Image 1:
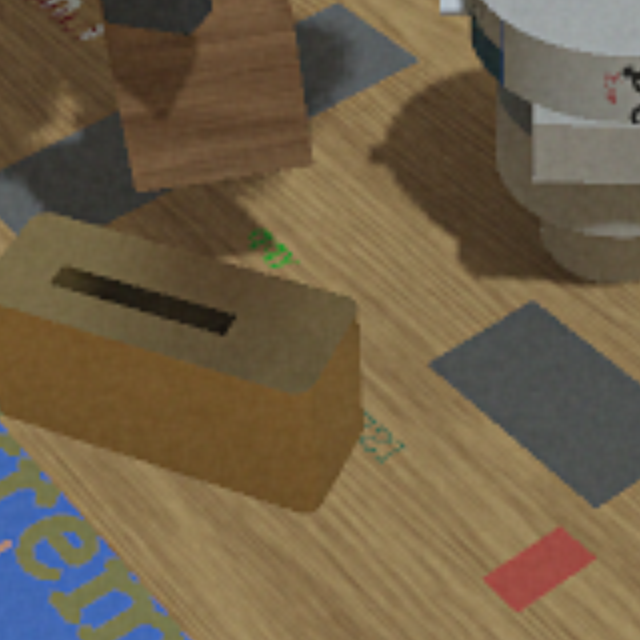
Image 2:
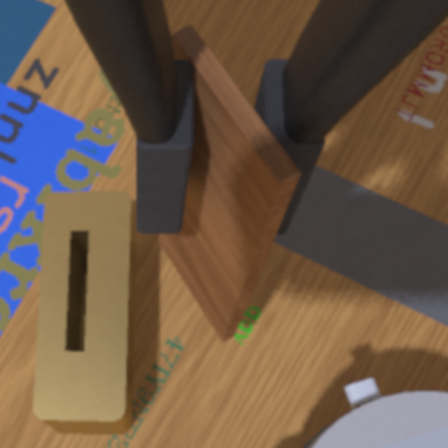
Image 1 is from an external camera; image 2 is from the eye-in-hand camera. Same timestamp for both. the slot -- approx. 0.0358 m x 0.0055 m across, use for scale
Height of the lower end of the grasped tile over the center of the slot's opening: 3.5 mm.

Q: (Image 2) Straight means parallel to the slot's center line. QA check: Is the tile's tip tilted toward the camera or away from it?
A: The tip is tilted 5° toward the camera.

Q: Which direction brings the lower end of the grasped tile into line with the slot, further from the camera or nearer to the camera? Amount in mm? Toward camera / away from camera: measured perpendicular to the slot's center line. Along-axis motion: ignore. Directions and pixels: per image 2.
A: 6.1 mm further

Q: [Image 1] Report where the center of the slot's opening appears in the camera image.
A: [141, 299]

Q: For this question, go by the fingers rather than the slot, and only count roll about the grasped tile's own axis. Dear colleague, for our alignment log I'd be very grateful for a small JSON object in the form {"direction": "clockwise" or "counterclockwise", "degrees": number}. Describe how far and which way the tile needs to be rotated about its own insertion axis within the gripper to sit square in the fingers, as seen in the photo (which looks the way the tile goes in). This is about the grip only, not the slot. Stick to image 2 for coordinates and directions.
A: {"direction": "clockwise", "degrees": 30}

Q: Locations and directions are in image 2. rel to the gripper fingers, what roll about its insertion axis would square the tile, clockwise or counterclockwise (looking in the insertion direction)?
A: clockwise

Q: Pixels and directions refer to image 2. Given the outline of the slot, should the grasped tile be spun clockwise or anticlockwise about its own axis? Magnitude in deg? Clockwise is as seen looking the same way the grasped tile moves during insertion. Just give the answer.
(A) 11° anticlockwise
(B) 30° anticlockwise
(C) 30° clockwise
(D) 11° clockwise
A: C

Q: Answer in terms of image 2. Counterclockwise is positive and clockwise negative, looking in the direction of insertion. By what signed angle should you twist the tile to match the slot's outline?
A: -30°

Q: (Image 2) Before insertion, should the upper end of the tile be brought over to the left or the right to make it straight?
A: left

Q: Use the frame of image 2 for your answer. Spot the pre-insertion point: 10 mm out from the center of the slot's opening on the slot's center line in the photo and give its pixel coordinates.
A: [72, 277]

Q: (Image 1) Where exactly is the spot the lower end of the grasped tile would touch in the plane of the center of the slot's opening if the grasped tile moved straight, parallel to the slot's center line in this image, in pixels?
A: [225, 188]

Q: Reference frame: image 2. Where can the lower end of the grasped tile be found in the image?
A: [195, 288]

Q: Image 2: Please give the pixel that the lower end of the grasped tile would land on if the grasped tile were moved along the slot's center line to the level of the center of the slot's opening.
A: [195, 292]

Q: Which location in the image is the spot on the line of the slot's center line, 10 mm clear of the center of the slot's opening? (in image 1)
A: [136, 258]

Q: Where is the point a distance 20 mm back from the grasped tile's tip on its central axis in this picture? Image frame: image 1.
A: [209, 87]

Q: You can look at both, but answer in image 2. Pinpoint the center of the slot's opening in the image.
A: [77, 289]

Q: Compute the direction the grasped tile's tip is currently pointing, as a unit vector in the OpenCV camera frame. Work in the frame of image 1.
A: [0.15, 0.84, 0.52]

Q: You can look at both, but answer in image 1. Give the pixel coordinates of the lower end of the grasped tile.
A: [224, 174]

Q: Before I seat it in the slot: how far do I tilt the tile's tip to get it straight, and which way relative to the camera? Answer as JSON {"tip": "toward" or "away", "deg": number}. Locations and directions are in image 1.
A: {"tip": "away", "deg": 5}

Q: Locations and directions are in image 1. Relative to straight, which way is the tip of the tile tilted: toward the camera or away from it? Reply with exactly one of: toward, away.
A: toward
